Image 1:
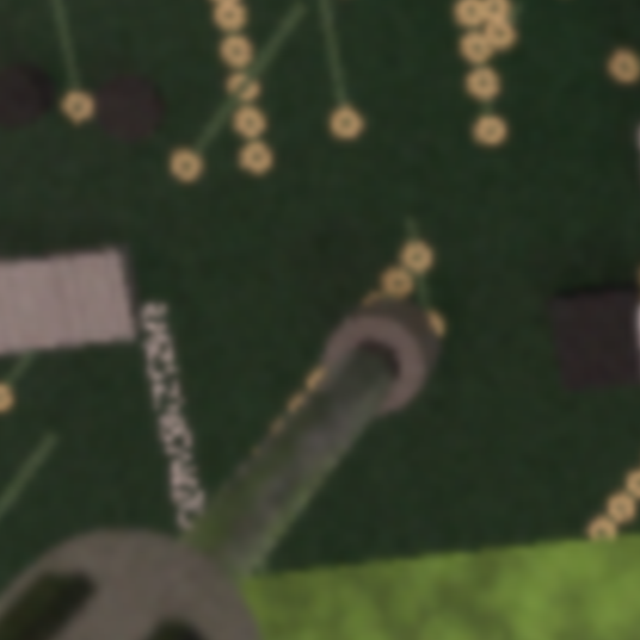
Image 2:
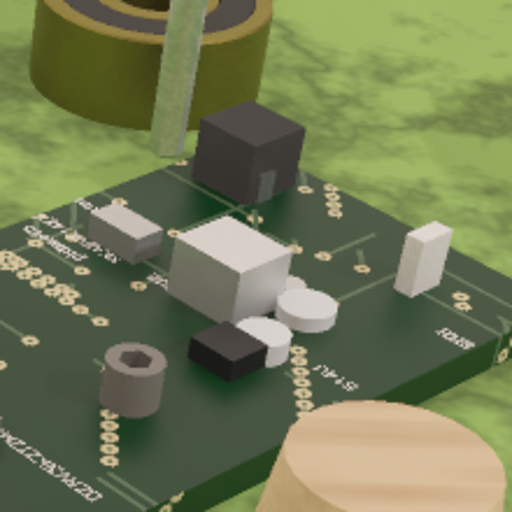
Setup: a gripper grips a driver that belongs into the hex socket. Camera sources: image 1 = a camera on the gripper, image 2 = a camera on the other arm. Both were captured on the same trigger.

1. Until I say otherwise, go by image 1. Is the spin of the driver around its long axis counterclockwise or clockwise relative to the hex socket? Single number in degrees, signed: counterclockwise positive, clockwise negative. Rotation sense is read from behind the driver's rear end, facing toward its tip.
-11
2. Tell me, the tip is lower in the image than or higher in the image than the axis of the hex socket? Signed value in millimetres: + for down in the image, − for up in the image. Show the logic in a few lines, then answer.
Tip at [364, 375], hex socket at [373, 365]
Gap along the axis ≈ 22.2 mm
Pushed straight in, it lands at [436, 288]
Its miss has a component of 76.8 px up in the image
Scale that way ≈ 13.98 px/mm
Offset = 76.8 / 13.98 = 5.5 mm
=> -5.5
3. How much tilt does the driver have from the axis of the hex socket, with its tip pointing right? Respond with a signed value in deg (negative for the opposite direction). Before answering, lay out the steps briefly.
Tip at [364, 375]
30 mm back along its center line: [230, 536]
If it were straight, that would be at [230, 536]
The difference has a component of 0.0 px left
At about 19.59 px/mm, that's 0.0 / 19.59 = 0.0 mm
Its rear end leans asin(0.0 / 30) = 0° that way
=> 0
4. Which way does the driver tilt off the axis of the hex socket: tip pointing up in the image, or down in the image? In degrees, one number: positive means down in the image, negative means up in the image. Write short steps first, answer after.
Tip at [364, 375]
30 mm back along its center line: [230, 536]
If it were straight, that would be at [230, 536]
The difference has a component of 0.0 px up in the image
At about 18.79 px/mm, that's 0.0 / 18.79 = 0.0 mm
Its rear end leans asin(0.0 / 30) = 0° that way
=> 0
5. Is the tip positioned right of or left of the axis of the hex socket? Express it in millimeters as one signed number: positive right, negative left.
4.7
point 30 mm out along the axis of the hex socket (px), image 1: [260, 501]
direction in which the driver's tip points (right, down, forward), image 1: [0.00, -0.25, 0.97]
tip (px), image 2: [165, 152]
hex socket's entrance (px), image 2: [135, 359]
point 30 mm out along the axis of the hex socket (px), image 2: [174, 115]
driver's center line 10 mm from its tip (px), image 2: [178, 66]
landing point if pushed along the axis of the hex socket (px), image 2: [137, 326]
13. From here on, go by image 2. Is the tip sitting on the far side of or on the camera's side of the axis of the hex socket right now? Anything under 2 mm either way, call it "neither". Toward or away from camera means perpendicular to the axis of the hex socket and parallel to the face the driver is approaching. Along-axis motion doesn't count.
far side
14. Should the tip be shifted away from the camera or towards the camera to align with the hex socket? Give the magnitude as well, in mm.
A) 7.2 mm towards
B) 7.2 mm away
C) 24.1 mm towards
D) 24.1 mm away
A
